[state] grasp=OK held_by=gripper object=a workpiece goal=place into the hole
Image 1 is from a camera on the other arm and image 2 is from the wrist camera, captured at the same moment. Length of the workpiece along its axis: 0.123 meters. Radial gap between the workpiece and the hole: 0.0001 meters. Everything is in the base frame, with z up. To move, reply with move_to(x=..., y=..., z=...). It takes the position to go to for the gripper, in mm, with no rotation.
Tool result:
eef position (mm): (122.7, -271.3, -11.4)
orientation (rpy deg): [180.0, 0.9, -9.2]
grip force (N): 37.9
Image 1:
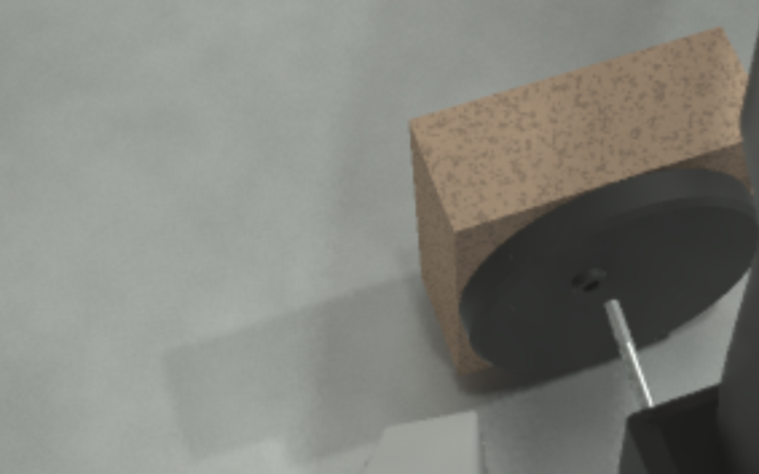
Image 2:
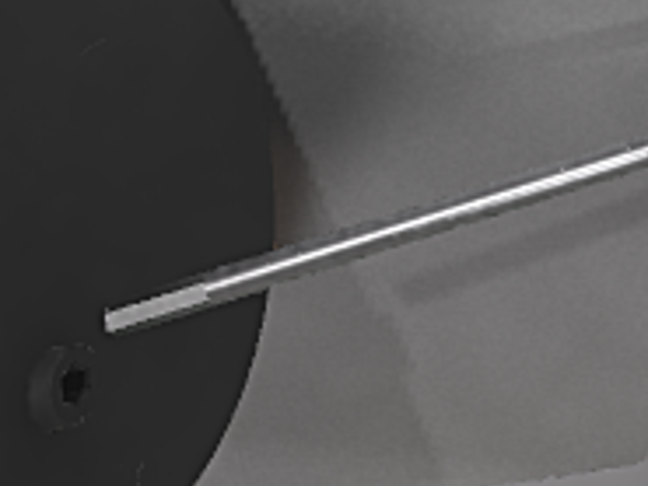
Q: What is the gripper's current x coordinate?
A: 122.7

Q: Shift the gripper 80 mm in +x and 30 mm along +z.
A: move_to(x=202.7, y=-271.3, z=18.6)
